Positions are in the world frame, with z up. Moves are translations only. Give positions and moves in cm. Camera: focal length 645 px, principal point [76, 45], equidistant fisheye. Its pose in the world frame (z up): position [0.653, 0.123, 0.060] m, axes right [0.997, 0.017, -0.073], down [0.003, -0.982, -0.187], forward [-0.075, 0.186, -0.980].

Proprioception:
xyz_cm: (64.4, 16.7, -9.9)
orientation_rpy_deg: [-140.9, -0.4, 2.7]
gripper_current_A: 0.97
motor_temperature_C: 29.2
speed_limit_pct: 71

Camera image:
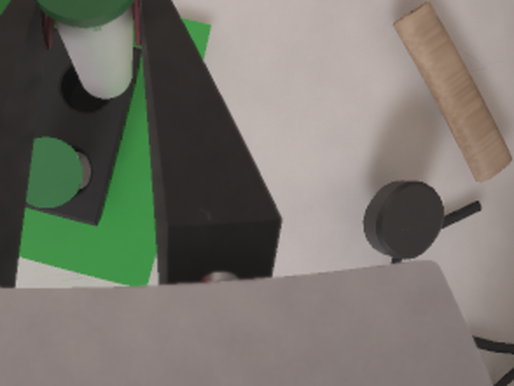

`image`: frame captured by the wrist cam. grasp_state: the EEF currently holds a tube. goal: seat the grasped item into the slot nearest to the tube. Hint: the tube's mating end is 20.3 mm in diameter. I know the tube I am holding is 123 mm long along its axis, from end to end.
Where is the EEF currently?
(64.4, 16.7, -9.9)
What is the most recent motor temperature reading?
29.2 C
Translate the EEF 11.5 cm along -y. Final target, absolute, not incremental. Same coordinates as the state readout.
(64.4, 5.2, -9.9)
